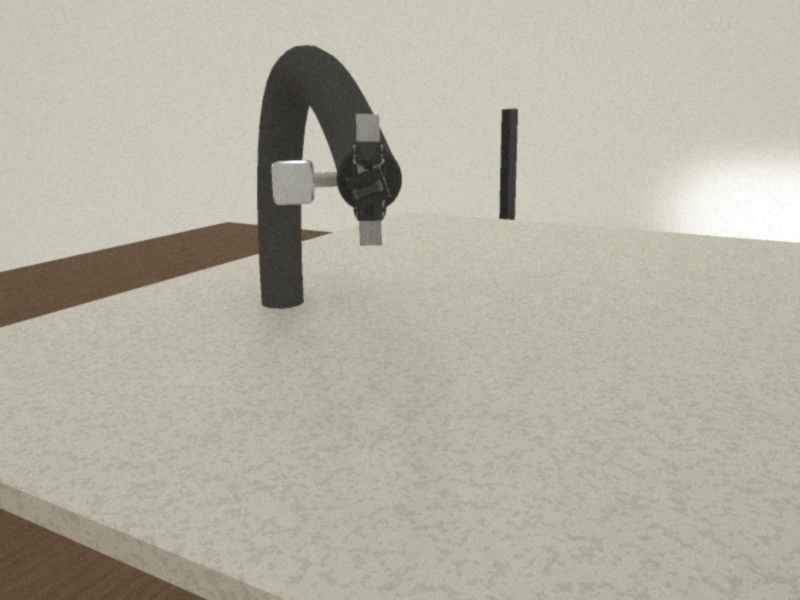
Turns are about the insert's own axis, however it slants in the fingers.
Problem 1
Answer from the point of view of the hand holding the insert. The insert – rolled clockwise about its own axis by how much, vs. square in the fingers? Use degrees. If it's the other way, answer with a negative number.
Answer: 19
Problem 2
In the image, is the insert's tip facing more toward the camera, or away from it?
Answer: toward
